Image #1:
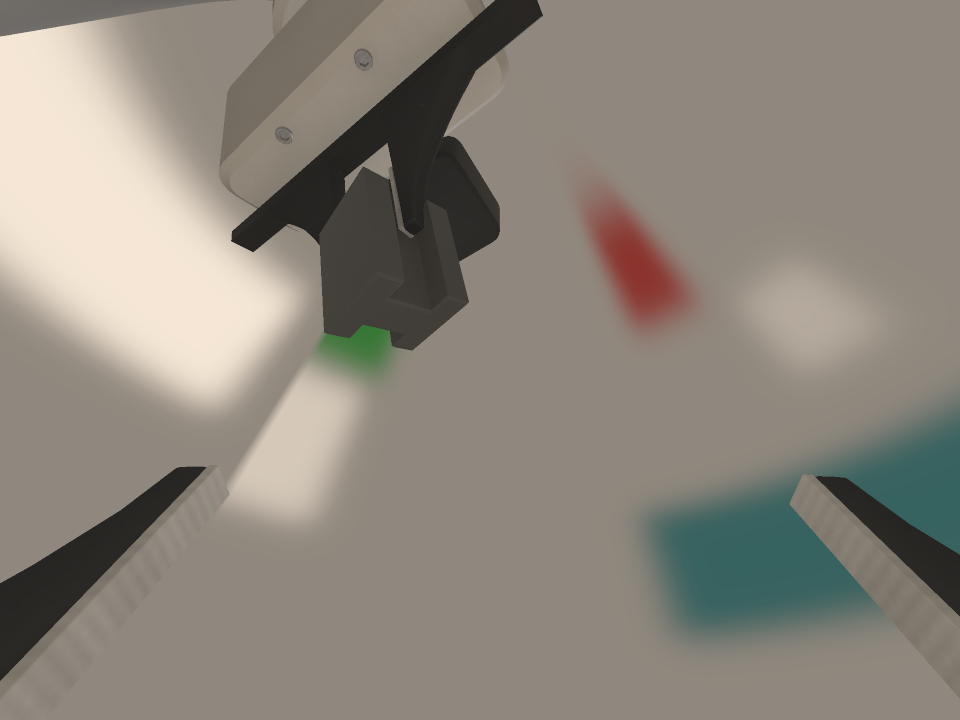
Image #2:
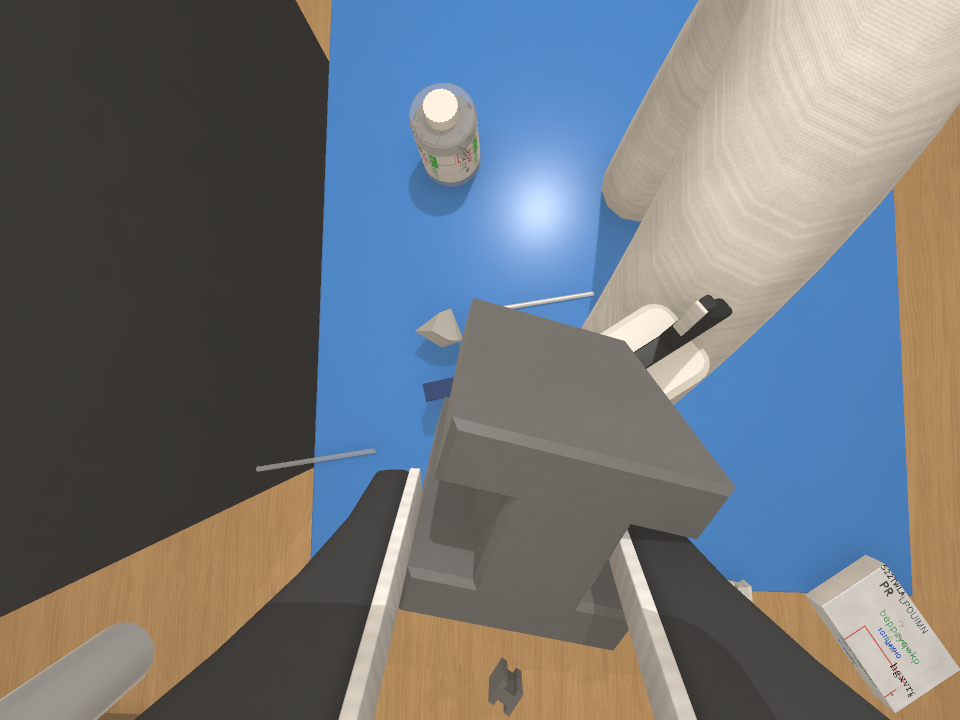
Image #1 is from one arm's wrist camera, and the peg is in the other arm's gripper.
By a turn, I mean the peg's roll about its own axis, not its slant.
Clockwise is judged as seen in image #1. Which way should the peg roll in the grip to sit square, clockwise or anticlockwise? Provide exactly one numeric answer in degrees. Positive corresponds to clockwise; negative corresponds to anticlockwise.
16
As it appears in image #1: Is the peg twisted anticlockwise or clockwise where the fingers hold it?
anticlockwise
